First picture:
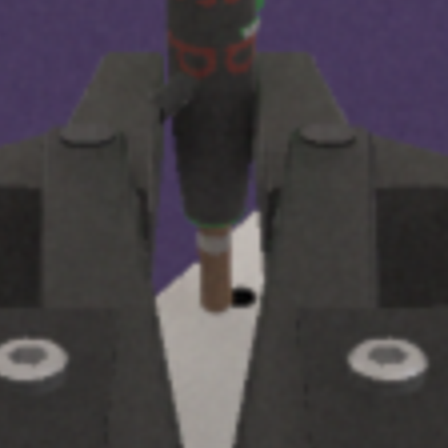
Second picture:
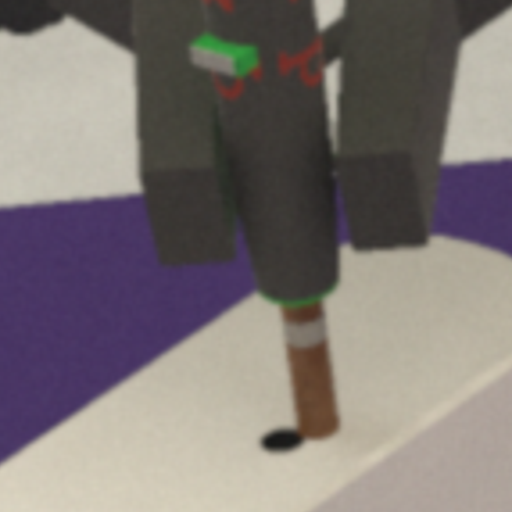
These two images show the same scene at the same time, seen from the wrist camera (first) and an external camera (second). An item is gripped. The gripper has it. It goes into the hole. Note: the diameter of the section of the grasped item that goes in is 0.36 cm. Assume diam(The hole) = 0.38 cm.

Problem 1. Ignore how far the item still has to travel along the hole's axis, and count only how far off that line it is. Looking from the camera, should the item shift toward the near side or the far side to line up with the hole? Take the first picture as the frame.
Far side
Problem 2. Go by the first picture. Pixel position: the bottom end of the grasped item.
[215, 303]
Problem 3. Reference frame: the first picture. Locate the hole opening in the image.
[241, 297]
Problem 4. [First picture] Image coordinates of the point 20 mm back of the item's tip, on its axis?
[213, 162]
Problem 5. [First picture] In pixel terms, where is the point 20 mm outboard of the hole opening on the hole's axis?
[241, 156]
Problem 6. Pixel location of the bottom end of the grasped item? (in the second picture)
[319, 429]
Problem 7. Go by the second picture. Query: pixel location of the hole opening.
[283, 440]
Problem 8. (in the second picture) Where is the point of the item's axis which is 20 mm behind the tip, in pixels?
[289, 218]
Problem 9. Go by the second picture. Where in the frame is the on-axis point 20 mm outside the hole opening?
[252, 229]
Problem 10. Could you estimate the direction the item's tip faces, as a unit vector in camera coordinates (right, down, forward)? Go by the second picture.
[0.10, 0.87, 0.49]
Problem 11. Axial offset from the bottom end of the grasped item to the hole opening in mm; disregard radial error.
0 mm
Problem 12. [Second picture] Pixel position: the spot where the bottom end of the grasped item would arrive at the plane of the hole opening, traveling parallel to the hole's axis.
[319, 430]
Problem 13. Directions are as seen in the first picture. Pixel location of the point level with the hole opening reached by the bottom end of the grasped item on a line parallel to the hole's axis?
[215, 304]
